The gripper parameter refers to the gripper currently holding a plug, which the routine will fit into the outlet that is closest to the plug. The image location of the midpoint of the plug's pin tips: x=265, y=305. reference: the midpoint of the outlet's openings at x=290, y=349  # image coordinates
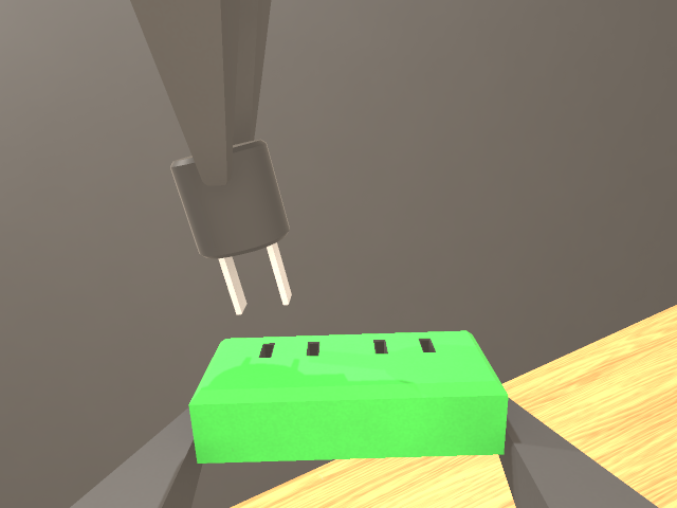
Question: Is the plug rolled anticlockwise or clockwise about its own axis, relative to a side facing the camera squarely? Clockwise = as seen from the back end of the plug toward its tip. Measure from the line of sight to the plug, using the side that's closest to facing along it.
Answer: clockwise

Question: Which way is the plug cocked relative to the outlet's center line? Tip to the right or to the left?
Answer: right

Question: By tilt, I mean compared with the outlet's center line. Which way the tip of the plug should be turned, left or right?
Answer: It should be turned to the left.

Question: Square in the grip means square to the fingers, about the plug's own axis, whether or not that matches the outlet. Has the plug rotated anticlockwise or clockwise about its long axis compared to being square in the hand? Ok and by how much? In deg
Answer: clockwise, 2°

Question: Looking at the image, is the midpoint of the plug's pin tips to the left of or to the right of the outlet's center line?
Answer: left

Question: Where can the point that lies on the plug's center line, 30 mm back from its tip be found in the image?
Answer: x=232, y=197

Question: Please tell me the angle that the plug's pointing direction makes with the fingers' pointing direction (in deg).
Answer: 11°

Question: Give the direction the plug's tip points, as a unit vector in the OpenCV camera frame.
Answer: [0.23, 0.93, 0.29]

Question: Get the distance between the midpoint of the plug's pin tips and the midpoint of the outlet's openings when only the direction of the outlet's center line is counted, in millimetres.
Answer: 13.2 mm

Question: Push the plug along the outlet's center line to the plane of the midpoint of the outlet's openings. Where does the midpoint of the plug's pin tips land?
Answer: x=268, y=350
